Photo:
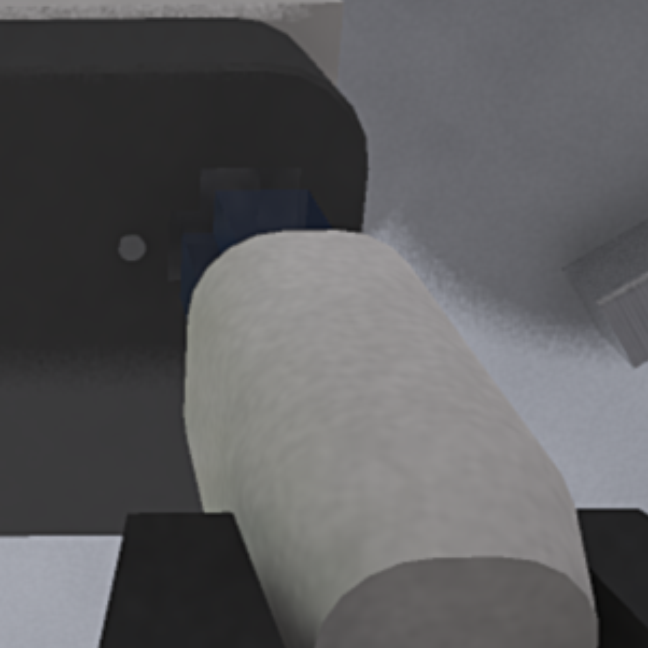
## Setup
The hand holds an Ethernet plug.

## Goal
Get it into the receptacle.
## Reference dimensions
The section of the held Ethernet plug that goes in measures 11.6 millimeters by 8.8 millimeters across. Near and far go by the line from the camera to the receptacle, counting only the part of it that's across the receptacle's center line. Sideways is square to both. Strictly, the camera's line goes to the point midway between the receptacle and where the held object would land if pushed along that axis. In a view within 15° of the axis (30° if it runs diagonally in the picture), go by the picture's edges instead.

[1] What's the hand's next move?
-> It's lined up and straight, so guide it straight in.
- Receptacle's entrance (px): (246, 245)
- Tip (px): (256, 263)
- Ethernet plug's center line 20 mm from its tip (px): (316, 401)
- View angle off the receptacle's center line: 25°
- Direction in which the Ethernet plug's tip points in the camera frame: [0.00, -0.38, 0.92]
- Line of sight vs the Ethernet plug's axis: 26°
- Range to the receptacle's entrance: 9.3 cm
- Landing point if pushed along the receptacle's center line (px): (248, 244)
